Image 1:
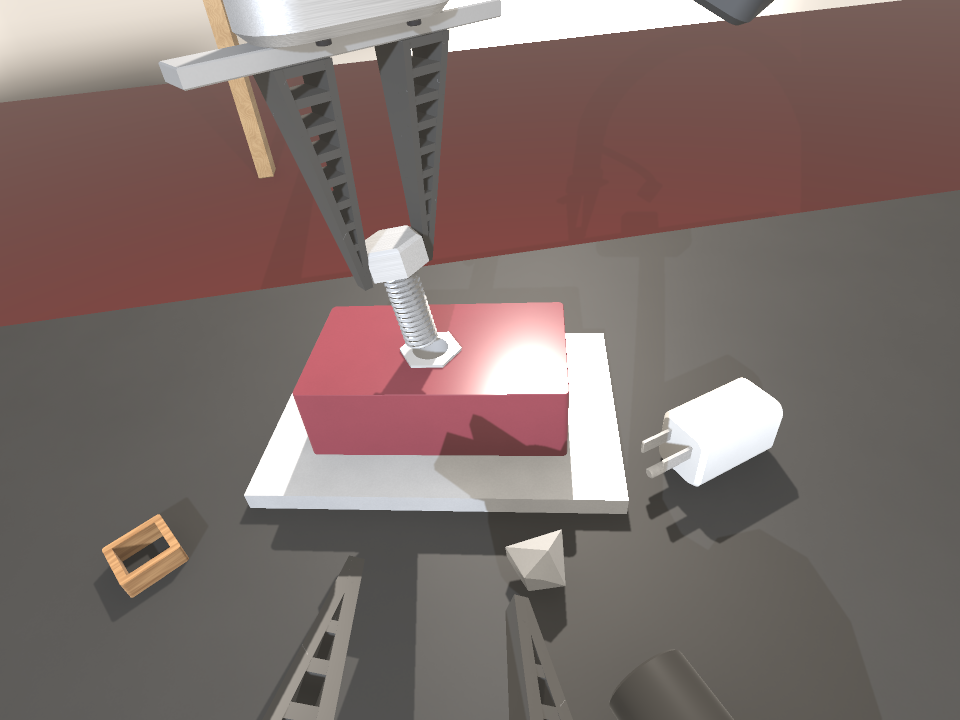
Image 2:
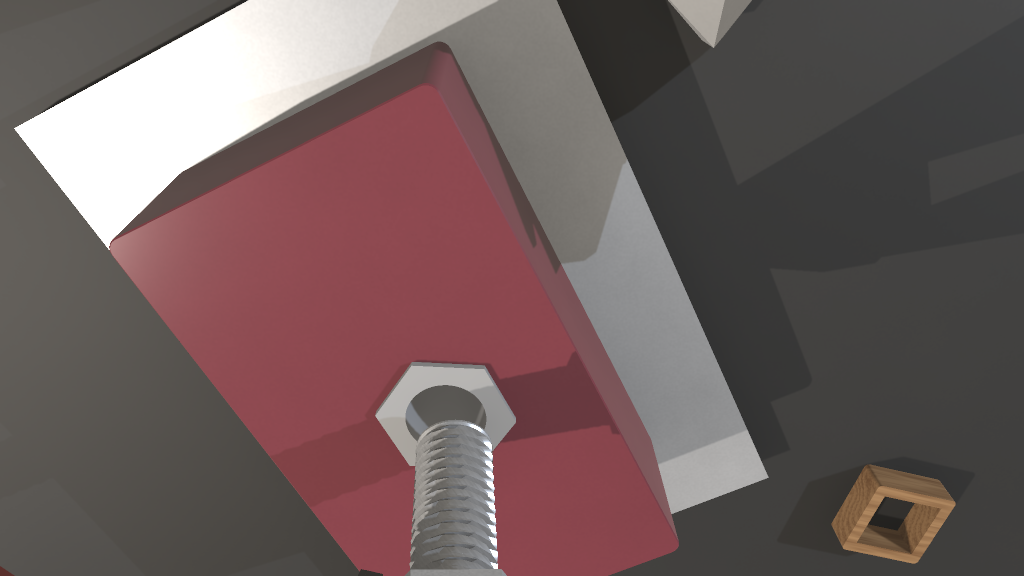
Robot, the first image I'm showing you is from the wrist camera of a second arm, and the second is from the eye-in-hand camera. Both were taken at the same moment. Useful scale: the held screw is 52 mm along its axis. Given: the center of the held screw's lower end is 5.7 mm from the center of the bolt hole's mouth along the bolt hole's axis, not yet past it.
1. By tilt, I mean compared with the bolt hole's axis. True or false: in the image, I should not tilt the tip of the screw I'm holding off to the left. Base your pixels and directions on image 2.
True

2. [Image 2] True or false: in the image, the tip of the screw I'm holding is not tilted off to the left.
False

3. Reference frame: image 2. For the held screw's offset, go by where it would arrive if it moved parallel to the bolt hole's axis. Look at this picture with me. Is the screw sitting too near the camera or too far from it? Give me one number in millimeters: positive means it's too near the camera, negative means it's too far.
-2.3 mm

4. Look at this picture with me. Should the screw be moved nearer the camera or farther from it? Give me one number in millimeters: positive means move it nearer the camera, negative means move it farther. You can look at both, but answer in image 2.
+2.3 mm

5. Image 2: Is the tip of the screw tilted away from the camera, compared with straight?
No

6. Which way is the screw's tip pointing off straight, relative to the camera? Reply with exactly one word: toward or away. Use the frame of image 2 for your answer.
toward
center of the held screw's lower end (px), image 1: (422, 339)
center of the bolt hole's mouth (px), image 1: (430, 348)
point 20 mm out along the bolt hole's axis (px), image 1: (424, 312)
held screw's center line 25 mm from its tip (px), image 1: (406, 293)
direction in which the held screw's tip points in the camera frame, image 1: [0.22, 0.79, 0.58]
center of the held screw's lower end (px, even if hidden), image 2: (454, 445)
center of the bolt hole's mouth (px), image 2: (445, 419)
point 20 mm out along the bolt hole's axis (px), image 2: (440, 482)
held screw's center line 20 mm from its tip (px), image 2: (454, 524)
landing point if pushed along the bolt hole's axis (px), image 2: (455, 428)
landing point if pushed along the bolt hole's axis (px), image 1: (423, 348)

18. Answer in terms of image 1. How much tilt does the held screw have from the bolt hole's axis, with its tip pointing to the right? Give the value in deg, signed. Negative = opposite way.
8

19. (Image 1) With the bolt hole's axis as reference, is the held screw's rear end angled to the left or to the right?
left
